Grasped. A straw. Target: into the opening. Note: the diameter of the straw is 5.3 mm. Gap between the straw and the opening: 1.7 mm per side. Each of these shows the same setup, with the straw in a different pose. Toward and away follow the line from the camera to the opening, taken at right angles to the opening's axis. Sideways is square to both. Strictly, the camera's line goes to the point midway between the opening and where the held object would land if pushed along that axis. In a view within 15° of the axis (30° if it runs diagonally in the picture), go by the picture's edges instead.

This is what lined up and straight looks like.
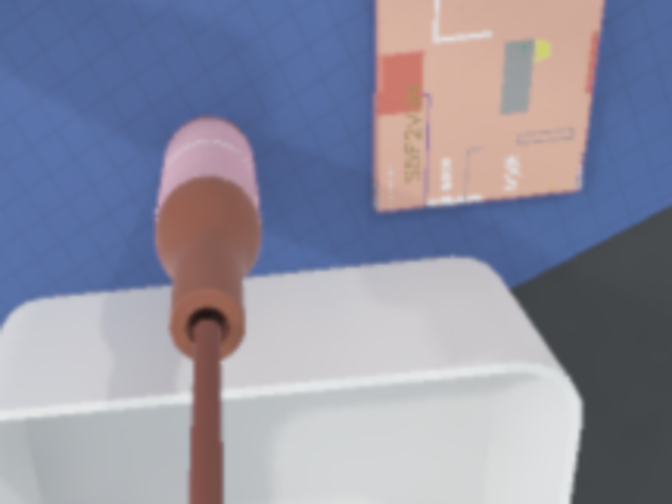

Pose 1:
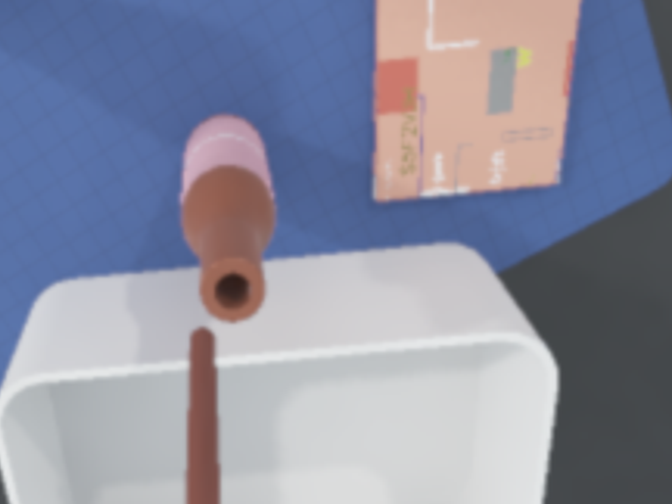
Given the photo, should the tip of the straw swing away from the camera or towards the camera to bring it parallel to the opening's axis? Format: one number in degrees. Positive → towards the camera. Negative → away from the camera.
0.4
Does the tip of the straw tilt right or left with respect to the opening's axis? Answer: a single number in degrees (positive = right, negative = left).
-0.3
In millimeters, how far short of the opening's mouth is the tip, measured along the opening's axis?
36.8 mm

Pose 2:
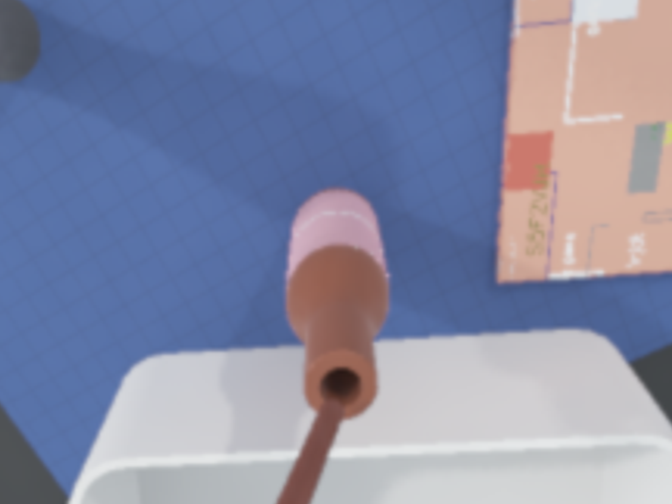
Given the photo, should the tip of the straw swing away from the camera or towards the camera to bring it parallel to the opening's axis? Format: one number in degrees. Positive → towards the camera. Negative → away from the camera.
5.8
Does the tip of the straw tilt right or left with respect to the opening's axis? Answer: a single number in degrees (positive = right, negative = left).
7.8
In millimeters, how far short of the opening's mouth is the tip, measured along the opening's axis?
5.8 mm

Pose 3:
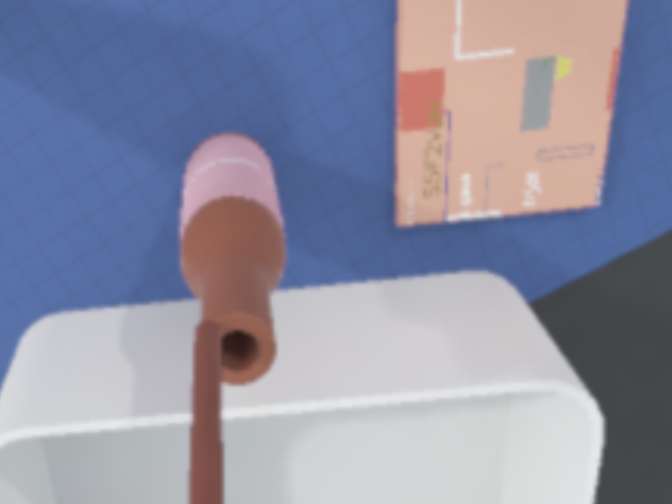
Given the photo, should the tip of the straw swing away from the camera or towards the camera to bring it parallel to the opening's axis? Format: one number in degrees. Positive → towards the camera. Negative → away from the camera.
0.0
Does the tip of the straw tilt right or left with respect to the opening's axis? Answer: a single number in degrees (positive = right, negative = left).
0.0
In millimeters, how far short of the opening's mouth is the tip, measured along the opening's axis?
0.1 mm

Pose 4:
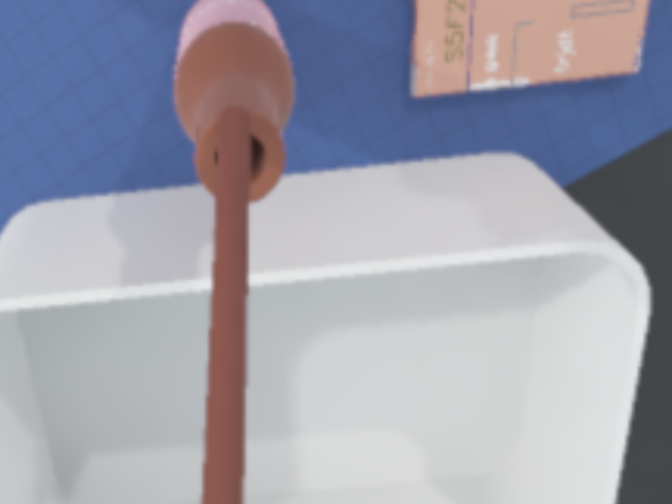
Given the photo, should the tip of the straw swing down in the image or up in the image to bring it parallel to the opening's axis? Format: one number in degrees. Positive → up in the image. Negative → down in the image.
-21.1
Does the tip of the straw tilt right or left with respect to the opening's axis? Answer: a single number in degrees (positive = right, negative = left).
1.8
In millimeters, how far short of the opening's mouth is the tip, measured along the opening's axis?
Unclear from nearly end-on: probably 0 to 9 mm. A look from the side would settle it.

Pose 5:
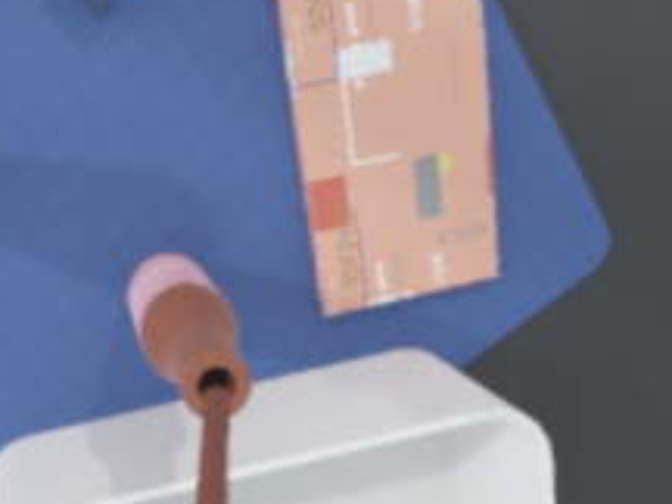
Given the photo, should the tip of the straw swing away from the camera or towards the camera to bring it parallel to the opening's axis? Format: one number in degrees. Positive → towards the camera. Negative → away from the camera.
-0.3
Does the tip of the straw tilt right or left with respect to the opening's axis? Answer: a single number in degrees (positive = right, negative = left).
9.6
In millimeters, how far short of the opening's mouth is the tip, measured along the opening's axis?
11.0 mm

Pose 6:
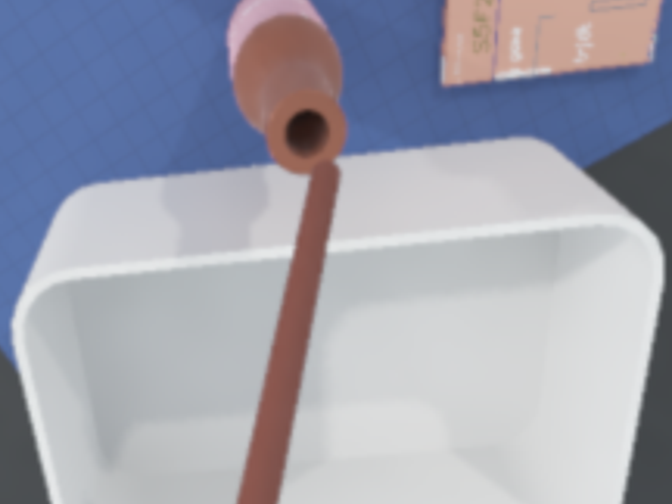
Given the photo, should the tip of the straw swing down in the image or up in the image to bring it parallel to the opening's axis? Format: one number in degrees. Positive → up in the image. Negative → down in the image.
-16.1
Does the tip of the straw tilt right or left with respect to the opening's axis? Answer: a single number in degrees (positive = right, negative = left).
10.6
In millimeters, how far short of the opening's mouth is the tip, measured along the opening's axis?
Unclear from nearly end-on: probably 13 to 34 mm. A look from the side would settle it.

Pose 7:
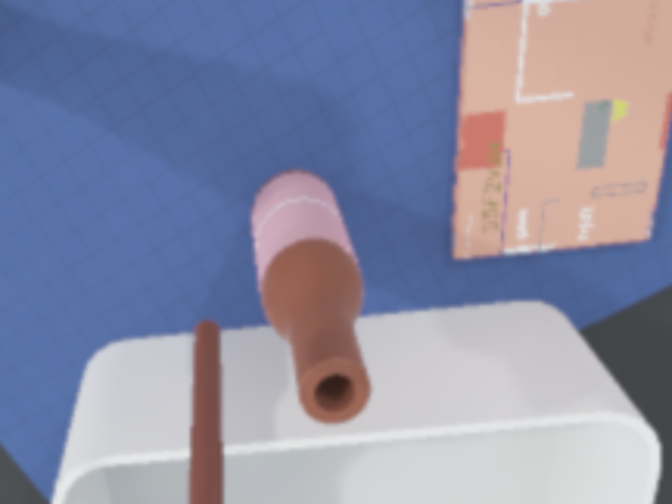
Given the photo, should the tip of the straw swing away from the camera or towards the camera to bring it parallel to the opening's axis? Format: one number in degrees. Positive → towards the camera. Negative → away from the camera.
0.0
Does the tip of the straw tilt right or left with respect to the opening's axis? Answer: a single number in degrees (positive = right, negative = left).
0.0
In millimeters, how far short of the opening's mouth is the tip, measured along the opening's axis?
5.8 mm
